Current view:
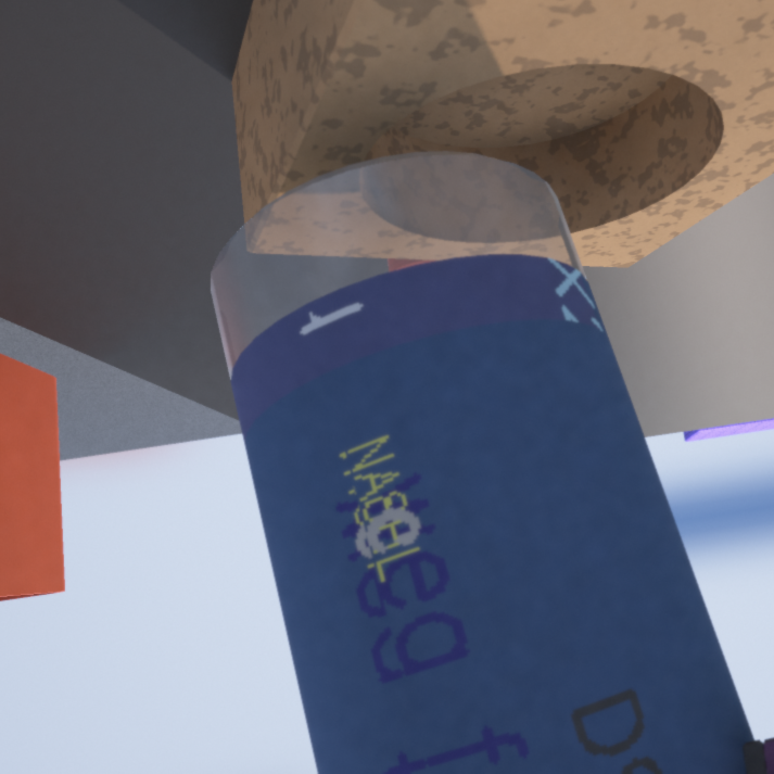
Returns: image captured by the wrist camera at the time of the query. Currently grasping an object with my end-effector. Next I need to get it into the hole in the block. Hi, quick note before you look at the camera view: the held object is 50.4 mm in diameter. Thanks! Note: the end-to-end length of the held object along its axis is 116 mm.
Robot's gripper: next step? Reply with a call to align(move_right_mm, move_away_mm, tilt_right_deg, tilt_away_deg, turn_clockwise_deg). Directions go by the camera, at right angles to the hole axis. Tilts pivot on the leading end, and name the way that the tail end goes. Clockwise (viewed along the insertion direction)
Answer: align(23.9, 3.1, -9, 5, 0)
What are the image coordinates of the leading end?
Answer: (390, 251)
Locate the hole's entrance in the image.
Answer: (541, 171)
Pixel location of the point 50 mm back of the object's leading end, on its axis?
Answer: (489, 588)
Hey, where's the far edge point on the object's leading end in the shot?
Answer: (414, 310)
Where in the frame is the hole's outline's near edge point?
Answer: (548, 67)
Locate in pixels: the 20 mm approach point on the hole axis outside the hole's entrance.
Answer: (562, 296)
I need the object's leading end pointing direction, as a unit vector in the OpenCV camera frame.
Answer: [-0.30, -0.92, 0.27]
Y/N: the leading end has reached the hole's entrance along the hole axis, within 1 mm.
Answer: No
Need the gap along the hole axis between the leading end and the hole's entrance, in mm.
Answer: 10 mm
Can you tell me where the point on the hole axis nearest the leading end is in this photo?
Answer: (552, 236)
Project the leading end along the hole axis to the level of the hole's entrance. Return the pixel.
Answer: (381, 184)
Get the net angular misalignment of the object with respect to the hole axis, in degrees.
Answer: 10°
